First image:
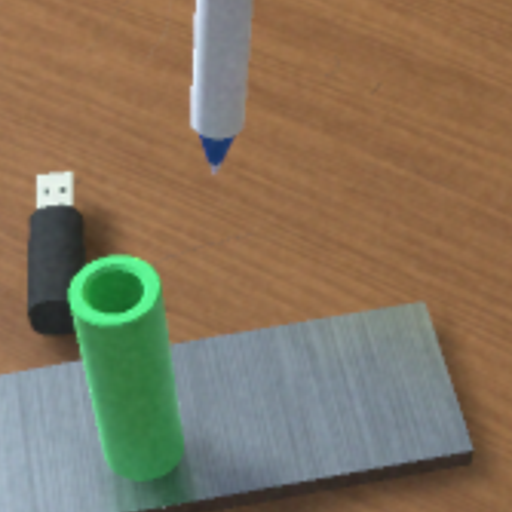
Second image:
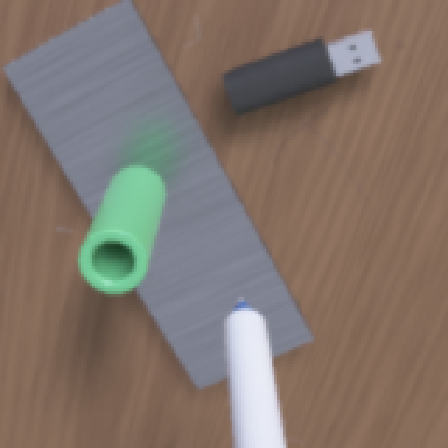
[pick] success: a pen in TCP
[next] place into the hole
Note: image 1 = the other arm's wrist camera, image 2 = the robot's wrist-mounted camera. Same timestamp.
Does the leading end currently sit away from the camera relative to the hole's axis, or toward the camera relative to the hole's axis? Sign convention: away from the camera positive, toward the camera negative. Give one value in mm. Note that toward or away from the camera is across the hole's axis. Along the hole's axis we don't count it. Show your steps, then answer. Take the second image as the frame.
The second image: leading end at x=241, y=299, hole at x=112, y=262
The first image: leading end at x=214, y=172, hole at x=114, y=289
Let g be the gap along the axis, d the offset away from the second image's camera, and s the offset to the right in the second image
s ≈ 30.2 mm
In the second image it looks -1.4 mm out along the axis: 0.42 g + 0.9 d - 0.15 s = -1.4
In the first image it looks 17.4 mm out along the axis: 0.66 g - 0.47 d + 0.59 s = 17.4
Solving: g = 1.4 mm, d = 2.8 mm
=> 2.8
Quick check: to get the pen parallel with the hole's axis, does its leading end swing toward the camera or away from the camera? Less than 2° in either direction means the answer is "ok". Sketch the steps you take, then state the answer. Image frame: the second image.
Leading end at x=241, y=299
30 mm back along its center line: x=250, y=375
If it were straight, that would be at x=238, y=364
The difference has a component of 8.7 px away from the camera
At about 4.35 px/mm, that's 8.7 / 4.35 = 2.0 mm
Its tail end leans asin(2.0 / 30) = 4° that way, so its leading end points toward the camera
=> away
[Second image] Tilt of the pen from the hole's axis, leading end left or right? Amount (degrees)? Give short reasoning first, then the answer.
Leading end at x=241, y=299
30 mm back along its center line: x=250, y=375
If it were straight, that would be at x=238, y=364
The difference has a component of 13.7 px right
At about 4.97 px/mm, that's 13.7 / 4.97 = 2.8 mm
Its tail end leans asin(2.8 / 30) = 5° that way, so its leading end points left
=> 5° left
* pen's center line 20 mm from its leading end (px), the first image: x=219, y=85
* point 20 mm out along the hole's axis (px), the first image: x=100, y=207
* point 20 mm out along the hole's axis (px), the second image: x=99, y=301
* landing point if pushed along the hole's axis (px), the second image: x=241, y=297
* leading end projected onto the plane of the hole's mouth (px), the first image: x=215, y=178
